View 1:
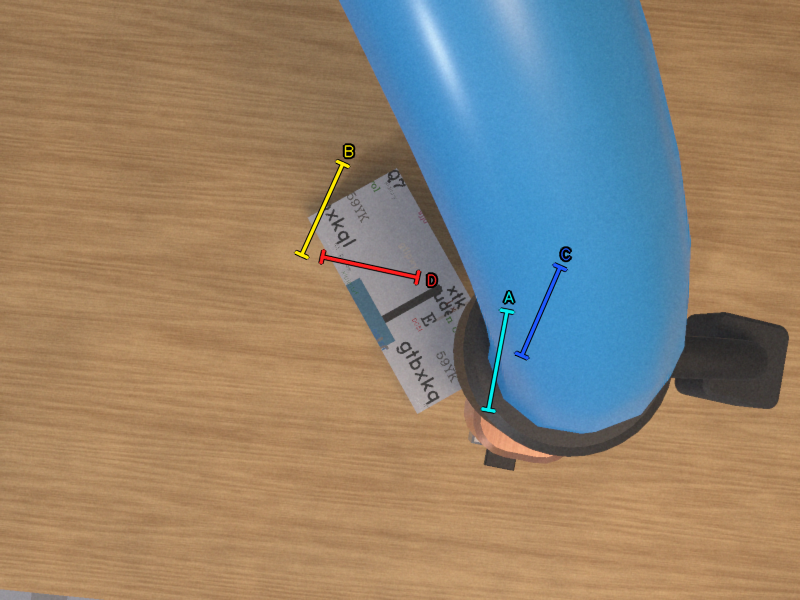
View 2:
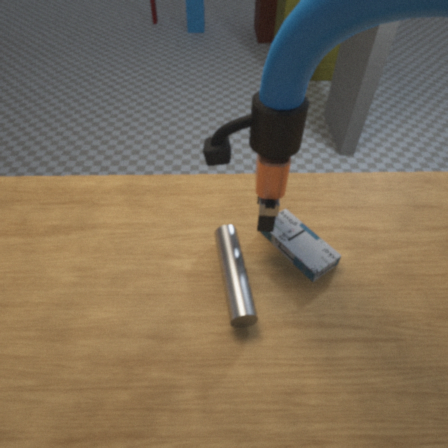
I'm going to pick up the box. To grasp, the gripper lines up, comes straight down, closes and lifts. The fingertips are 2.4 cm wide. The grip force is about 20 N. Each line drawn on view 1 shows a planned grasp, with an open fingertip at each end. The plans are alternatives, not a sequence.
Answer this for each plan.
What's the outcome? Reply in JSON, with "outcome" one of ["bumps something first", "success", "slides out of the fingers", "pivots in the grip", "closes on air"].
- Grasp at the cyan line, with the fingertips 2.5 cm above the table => {"outcome": "closes on air"}
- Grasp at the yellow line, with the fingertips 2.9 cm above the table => {"outcome": "closes on air"}
